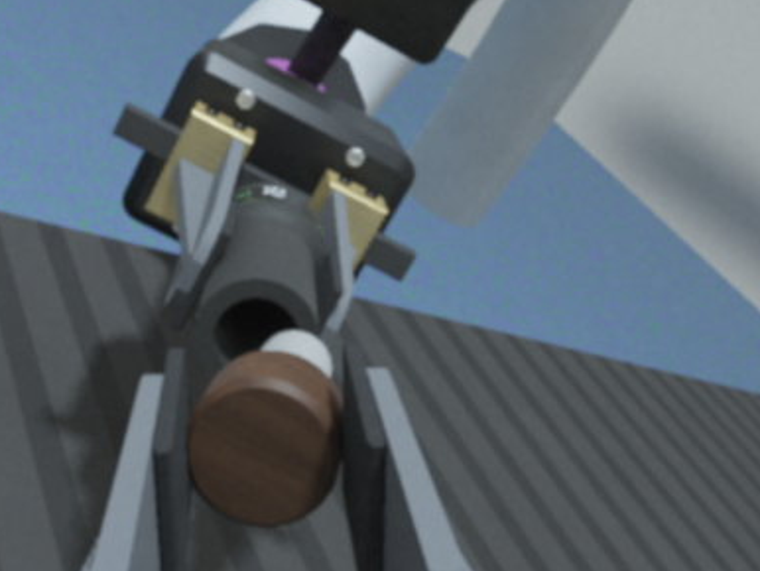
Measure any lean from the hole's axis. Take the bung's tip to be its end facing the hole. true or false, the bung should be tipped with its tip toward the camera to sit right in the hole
true
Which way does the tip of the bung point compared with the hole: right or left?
Right
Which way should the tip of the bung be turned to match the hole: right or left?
Left
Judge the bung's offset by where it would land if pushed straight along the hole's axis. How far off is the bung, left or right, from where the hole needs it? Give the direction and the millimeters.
6.4 mm right
